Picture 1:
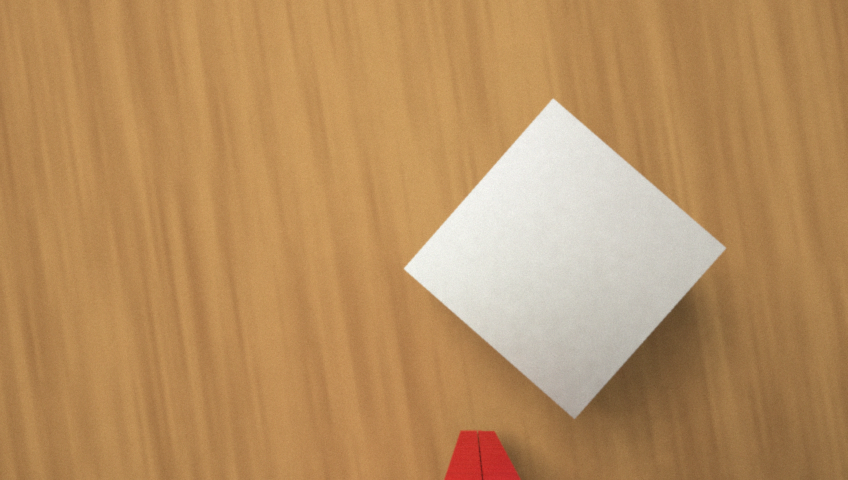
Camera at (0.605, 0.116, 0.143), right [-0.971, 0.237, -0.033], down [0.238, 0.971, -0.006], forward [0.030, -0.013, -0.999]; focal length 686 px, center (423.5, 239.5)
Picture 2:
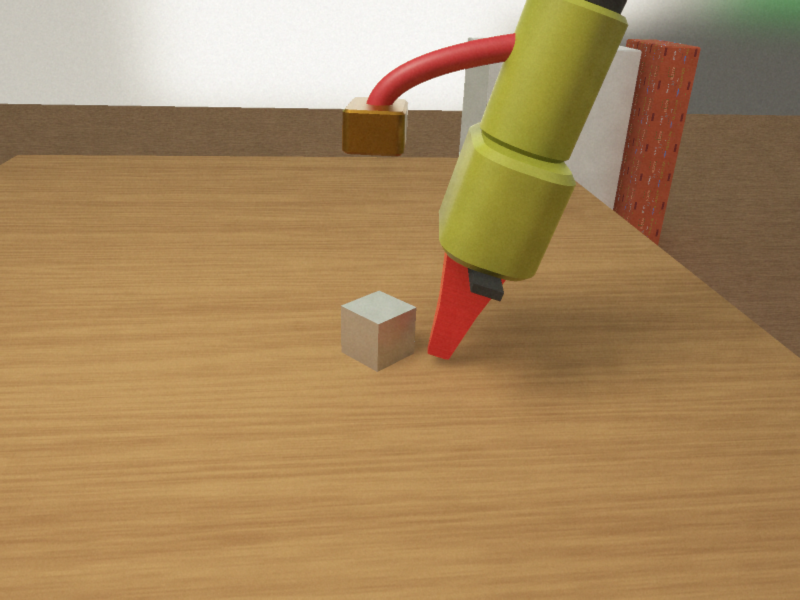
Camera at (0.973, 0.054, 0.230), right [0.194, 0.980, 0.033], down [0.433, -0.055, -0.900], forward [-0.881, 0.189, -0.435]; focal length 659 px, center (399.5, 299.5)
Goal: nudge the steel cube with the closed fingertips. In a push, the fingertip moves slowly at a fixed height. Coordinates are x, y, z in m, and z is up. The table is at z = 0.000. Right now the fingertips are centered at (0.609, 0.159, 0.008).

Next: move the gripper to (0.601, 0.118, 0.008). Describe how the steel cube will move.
It slides, and turns clockwise by about 25° (seen from above).

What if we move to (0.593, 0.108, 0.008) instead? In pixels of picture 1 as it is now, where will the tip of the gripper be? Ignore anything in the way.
(492, 190)

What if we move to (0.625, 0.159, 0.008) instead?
(396, 479)
